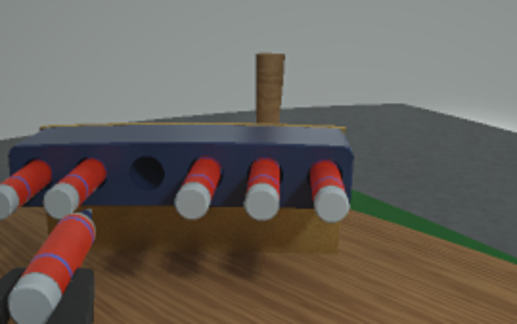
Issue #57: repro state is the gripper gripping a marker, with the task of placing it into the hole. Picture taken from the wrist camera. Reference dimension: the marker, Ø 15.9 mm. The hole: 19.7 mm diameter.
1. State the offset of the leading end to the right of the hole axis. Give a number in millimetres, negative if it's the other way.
-9
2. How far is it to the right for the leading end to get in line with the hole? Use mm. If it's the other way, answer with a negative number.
9
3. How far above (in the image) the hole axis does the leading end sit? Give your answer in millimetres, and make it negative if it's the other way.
5
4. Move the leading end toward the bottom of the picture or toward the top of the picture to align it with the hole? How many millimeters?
5 mm down
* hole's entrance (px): [146, 173]
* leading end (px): [89, 210]
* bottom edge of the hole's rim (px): [148, 191]
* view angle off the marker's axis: 22 degrees
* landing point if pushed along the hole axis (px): [129, 166]
